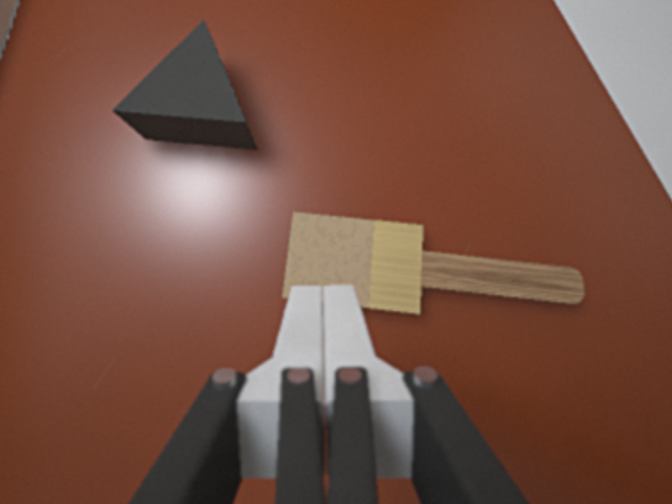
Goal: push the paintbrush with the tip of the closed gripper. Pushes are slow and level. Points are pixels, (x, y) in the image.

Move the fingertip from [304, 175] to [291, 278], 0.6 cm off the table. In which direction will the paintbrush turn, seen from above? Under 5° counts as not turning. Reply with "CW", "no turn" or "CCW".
CCW
